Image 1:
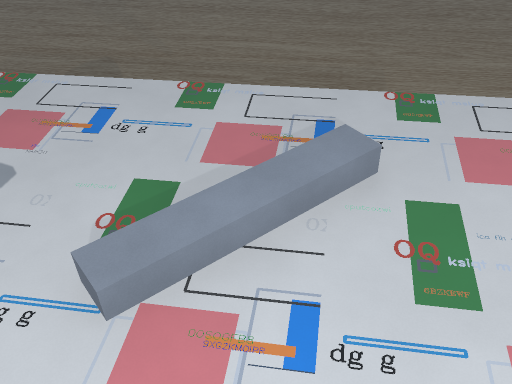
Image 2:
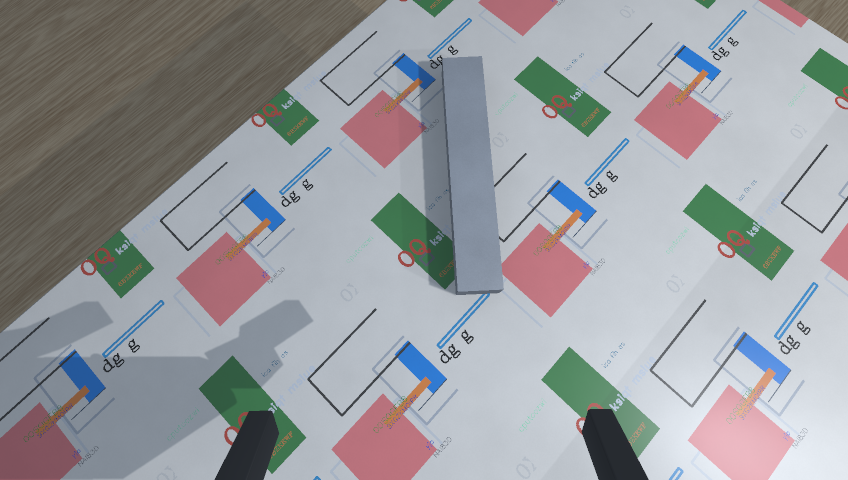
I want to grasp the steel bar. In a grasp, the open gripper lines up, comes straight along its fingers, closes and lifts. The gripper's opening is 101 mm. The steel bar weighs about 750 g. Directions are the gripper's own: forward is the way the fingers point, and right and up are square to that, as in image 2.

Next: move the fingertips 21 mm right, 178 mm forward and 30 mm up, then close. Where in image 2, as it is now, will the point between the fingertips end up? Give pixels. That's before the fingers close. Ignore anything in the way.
[459, 153]

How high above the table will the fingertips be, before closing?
28 mm

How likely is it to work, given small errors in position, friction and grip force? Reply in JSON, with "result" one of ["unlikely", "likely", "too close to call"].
{"result": "unlikely"}

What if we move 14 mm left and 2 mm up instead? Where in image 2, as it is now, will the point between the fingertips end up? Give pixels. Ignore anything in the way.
[386, 417]

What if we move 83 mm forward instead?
[428, 273]

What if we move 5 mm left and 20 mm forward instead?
[416, 373]

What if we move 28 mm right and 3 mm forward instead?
[513, 412]

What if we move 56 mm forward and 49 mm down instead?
[429, 383]

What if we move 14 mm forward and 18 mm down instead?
[429, 417]

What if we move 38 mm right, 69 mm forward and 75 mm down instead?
[497, 395]
